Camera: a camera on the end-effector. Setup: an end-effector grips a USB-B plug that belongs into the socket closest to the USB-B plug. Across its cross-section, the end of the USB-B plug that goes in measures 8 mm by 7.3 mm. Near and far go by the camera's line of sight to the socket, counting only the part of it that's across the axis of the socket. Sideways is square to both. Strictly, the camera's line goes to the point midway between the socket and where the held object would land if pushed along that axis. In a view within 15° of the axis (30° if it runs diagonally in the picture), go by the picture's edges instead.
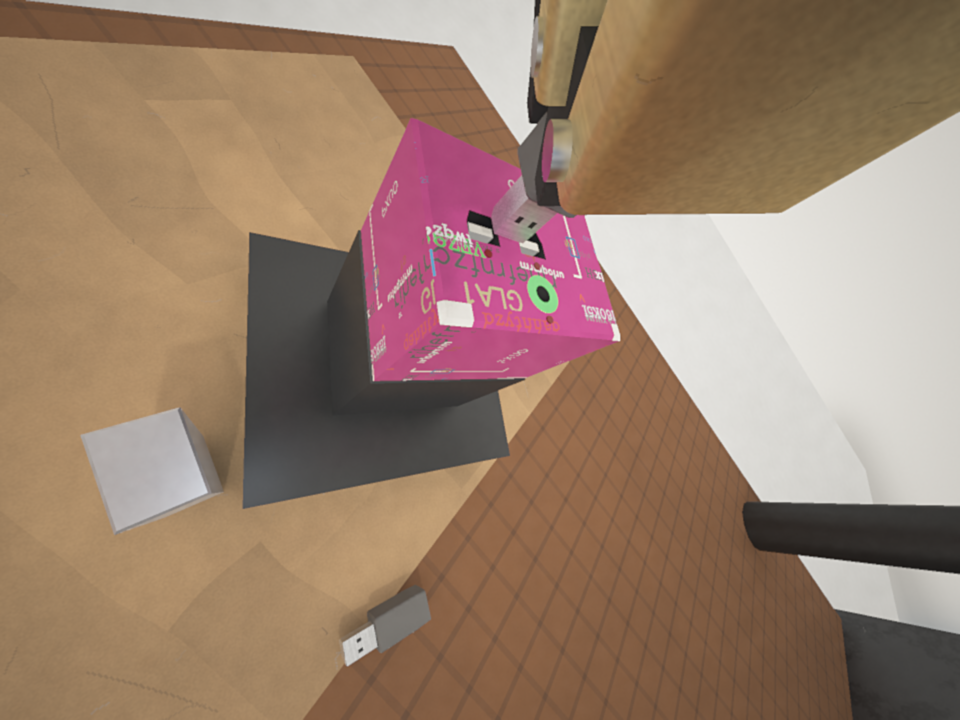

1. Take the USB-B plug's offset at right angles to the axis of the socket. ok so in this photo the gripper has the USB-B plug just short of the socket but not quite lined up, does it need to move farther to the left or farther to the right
farther to the left
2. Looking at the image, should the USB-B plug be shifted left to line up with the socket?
Yes
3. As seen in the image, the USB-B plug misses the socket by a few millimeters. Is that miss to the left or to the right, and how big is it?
To the right, 3.2 mm
